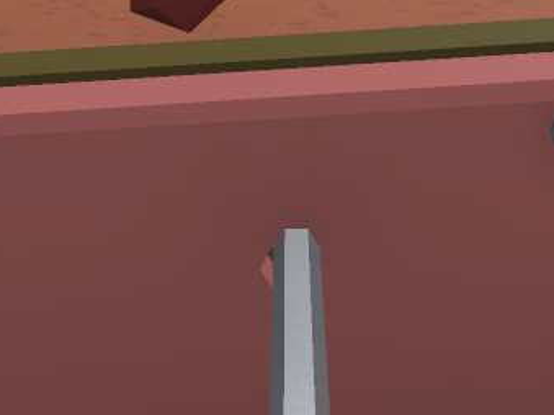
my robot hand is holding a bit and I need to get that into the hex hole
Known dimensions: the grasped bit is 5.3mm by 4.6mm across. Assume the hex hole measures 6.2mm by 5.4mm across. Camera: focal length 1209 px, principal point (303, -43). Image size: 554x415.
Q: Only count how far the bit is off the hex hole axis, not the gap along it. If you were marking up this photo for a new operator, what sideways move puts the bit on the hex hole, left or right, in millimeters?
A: Left, 1 mm
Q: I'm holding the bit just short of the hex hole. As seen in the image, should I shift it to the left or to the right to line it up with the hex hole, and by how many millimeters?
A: To the left, 1 mm
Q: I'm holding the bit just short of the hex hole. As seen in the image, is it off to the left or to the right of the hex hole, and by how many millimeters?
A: To the right, 1 mm
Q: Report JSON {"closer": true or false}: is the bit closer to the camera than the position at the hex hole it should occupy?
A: {"closer": true}
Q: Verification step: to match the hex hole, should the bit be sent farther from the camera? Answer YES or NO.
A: YES
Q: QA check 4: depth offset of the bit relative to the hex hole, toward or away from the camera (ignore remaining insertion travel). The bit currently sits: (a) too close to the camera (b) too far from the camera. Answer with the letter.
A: a
